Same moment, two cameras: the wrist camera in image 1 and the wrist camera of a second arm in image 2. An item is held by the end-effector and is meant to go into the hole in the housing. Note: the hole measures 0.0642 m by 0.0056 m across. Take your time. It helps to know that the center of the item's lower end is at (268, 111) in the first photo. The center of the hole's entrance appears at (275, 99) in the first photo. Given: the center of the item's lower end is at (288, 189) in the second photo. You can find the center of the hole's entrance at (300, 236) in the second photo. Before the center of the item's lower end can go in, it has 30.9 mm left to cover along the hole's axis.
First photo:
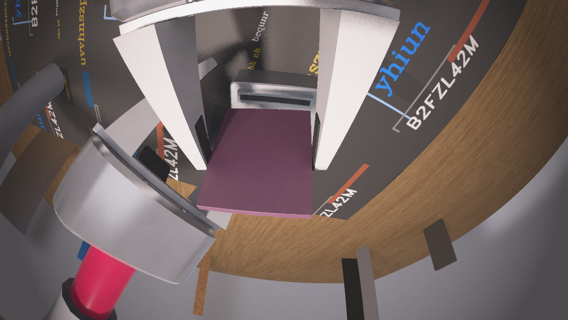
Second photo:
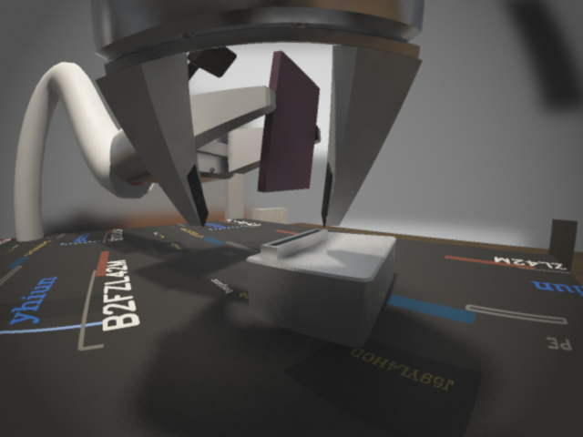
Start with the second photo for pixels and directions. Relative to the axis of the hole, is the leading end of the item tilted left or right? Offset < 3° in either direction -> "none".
left

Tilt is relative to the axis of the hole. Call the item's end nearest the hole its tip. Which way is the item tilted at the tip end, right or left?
Left

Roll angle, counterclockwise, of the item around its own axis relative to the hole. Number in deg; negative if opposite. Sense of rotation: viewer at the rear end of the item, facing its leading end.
6

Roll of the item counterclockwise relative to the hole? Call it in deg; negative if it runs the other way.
6

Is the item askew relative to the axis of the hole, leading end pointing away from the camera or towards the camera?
away

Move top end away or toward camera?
away

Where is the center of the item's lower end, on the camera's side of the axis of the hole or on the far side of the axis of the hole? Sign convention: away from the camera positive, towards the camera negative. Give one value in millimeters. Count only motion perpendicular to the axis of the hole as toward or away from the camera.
-0.5

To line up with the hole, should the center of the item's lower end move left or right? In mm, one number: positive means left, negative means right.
-7.8
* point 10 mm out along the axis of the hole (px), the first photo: (274, 105)
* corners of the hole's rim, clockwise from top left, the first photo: (240, 94), (310, 101), (309, 106), (240, 100)
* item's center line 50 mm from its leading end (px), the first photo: (259, 165)
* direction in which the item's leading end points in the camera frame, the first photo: [0.06, -0.81, 0.59]
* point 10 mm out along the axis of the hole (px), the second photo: (300, 221)
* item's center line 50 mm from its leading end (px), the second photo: (296, 114)
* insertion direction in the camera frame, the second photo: [0.01, 1.00, 0.09]
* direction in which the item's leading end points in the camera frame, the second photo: [-0.11, 0.97, 0.20]
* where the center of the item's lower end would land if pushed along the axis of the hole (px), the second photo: (288, 236)
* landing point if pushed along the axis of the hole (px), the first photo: (270, 93)

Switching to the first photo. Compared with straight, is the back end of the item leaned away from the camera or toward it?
Away from the camera

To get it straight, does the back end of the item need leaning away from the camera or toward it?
Toward the camera
